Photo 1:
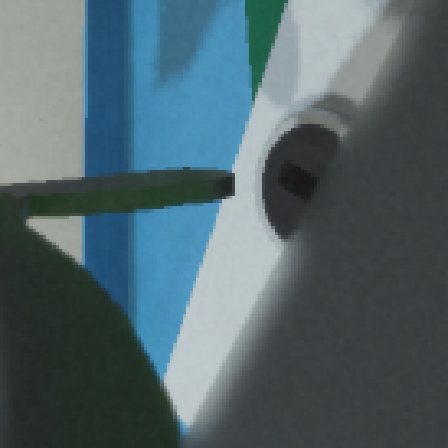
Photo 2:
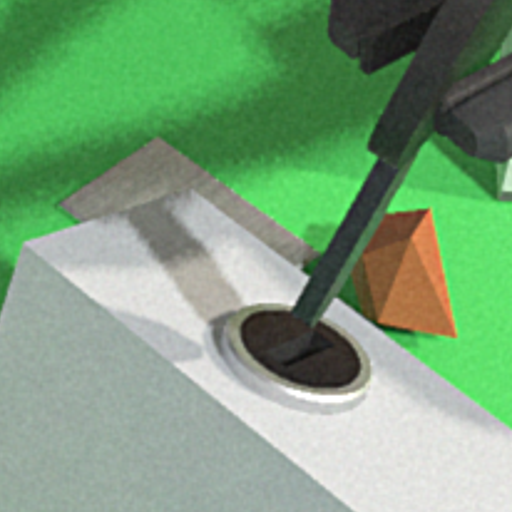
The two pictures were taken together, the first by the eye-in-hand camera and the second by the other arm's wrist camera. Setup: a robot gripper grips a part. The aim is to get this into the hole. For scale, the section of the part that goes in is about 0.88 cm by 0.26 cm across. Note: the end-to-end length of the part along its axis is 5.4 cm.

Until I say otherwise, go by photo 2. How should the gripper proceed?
Tilt the part's rear end 5° left and 9° to the far side, pivoting on its tip. Roll it 15° clockwise, as seen from its rear end. Move the part 1 mm right and 5 mm to the far side. Then slide it straight in.
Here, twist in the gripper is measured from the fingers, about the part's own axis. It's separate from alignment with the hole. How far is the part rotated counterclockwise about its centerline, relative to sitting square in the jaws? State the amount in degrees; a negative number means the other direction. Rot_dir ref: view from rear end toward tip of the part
25
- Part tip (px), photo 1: [228, 182]
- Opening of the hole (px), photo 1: [308, 188]
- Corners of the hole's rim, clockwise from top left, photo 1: [285, 158], [343, 193], [333, 219], [276, 183]
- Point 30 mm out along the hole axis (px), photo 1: [91, 186]
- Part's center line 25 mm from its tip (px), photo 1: [30, 202]
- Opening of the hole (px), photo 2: [300, 348]
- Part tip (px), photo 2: [307, 316]
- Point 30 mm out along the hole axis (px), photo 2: [394, 129]
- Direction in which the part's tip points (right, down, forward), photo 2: [-0.30, 0.65, 0.70]
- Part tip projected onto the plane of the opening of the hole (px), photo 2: [285, 367]
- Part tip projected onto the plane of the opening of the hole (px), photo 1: [276, 183]
